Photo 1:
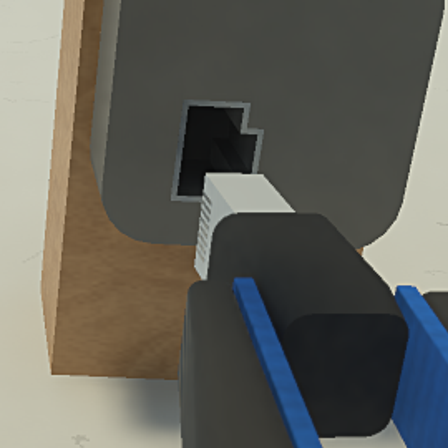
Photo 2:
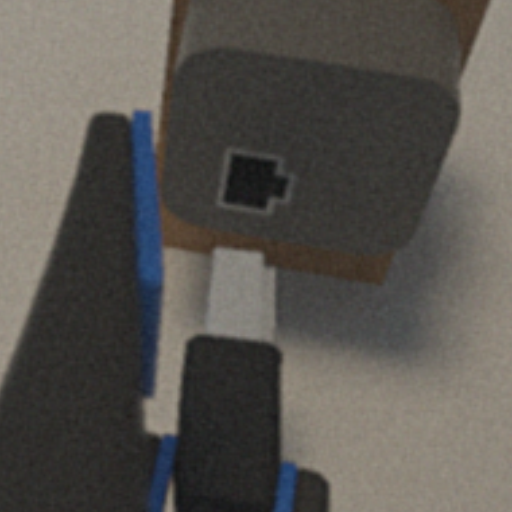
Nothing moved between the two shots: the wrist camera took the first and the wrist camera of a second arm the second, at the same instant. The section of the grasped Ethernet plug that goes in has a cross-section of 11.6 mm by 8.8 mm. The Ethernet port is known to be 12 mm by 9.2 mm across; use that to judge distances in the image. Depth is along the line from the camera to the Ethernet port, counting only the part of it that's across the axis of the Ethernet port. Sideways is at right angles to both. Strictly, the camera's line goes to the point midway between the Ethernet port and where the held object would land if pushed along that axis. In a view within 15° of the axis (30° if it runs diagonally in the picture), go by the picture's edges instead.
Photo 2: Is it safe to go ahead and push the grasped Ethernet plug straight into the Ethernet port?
No. Tilt the grasped Ethernet plug's rear end 4° left, pivoting on its leading end. Shift the grasped Ethernet plug 3.3 mm towards the camera. Then guide it straight in.

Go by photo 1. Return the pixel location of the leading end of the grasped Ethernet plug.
[227, 220]

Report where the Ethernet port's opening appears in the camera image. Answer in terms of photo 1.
[209, 152]

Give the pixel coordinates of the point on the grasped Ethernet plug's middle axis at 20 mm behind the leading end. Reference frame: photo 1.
[279, 293]

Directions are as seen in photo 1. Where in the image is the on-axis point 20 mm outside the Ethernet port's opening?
[242, 210]

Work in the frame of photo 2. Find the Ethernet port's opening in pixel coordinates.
[249, 182]

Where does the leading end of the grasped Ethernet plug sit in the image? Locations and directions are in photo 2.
[234, 273]

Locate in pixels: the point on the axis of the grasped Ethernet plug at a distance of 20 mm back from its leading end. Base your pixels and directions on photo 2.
[228, 396]

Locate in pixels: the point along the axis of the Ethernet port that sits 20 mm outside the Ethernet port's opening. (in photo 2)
[234, 290]

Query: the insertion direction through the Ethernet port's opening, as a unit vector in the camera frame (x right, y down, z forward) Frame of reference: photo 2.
[0.21, -0.72, 0.67]

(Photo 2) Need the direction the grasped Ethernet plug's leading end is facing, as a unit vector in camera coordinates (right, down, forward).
[0.14, -0.72, 0.68]

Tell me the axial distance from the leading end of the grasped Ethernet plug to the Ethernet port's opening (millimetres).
14.7

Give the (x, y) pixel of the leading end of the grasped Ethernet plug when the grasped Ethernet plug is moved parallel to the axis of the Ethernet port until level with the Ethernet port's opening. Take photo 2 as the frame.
[245, 195]

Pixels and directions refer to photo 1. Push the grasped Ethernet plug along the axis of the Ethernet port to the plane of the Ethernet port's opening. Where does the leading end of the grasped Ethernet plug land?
[204, 177]
